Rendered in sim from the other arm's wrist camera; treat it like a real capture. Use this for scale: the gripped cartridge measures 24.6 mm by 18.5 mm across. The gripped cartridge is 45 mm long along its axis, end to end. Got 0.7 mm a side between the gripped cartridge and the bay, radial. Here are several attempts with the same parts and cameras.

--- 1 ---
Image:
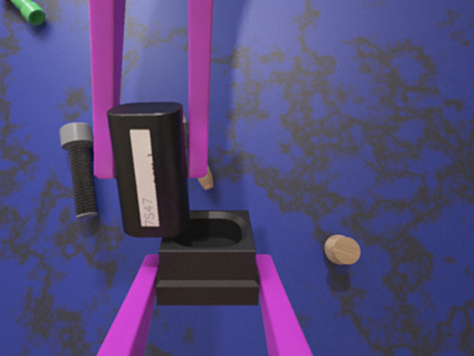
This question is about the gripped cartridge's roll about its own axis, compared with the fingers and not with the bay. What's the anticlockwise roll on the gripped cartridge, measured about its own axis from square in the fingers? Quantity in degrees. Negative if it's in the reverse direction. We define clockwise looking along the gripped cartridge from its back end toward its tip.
-7.5

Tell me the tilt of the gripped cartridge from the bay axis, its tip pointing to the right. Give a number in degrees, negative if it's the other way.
2.0
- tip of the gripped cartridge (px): (157, 223)
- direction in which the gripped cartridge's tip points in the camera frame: [0.04, 0.95, 0.32]
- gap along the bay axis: 2.3 mm

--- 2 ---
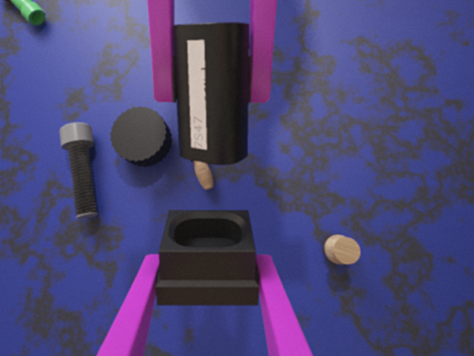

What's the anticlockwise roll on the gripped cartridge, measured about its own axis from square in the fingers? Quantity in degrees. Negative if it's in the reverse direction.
-30.7

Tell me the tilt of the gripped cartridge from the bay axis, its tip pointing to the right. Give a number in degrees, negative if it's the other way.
0.9

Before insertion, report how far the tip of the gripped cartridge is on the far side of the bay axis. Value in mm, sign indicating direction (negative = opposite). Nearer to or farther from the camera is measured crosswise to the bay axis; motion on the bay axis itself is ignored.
3.7
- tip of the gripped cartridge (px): (213, 154)
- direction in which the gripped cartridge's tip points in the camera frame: [0.02, 0.96, 0.28]
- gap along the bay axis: 28.6 mm

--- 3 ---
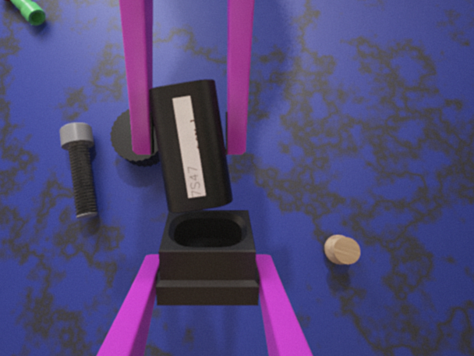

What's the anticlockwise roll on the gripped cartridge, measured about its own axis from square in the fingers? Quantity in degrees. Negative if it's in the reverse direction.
-1.2

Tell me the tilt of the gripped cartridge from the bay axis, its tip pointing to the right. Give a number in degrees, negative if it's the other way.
8.2

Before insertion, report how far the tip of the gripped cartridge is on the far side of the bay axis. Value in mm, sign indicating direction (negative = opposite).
1.7
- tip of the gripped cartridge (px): (200, 203)
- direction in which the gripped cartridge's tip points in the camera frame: [0.15, 0.99, 0.06]
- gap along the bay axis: 9.4 mm
